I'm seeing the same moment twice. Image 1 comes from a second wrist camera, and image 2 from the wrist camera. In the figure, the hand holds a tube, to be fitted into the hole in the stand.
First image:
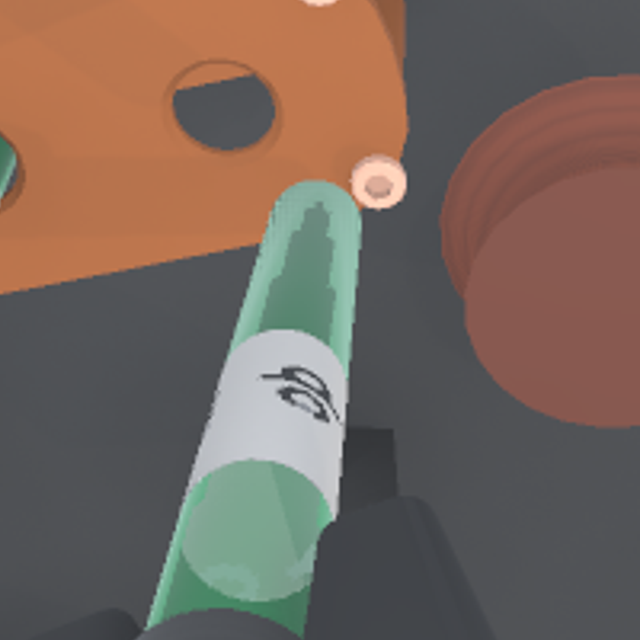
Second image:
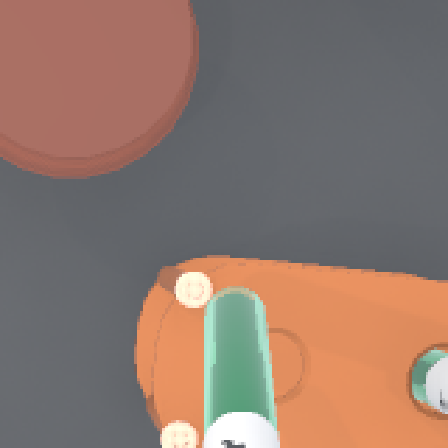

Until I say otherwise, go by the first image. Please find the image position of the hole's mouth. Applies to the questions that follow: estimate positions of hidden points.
(222, 114)

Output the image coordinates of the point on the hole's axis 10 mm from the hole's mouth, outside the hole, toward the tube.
(212, 158)

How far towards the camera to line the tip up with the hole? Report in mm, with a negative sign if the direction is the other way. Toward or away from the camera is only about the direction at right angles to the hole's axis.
4.8

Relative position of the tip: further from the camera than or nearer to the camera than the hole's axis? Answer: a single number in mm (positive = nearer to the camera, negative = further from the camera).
-4.8

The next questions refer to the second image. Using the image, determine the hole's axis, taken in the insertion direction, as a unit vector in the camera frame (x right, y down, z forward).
[-0.11, -0.12, 0.99]

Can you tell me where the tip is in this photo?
(235, 313)

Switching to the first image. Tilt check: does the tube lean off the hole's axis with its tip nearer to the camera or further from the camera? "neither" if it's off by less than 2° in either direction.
further

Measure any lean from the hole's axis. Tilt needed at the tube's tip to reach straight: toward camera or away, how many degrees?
Toward, 17°

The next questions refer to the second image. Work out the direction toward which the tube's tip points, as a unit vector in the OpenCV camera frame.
[0.01, -0.39, 0.92]

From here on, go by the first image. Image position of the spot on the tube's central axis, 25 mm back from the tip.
(302, 289)

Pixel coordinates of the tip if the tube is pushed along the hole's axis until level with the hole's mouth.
(321, 168)

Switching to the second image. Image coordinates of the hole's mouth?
(272, 366)

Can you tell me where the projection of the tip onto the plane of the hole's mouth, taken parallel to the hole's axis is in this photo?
(226, 308)

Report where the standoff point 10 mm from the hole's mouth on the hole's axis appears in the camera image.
(281, 372)

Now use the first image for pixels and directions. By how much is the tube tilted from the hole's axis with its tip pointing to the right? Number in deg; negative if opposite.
2

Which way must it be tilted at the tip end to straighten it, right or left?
left

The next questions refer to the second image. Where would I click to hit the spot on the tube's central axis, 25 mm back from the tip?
(237, 370)

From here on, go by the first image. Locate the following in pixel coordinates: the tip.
(315, 222)

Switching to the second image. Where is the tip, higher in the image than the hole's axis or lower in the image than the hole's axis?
higher

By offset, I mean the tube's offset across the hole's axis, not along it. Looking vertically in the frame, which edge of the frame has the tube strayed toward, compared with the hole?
The top edge

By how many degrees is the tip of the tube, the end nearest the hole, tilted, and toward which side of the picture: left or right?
6° to the right

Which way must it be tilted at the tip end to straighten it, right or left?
left

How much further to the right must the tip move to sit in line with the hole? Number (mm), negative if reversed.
8.2

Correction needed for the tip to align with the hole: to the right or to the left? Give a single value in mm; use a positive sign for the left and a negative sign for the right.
-8.2
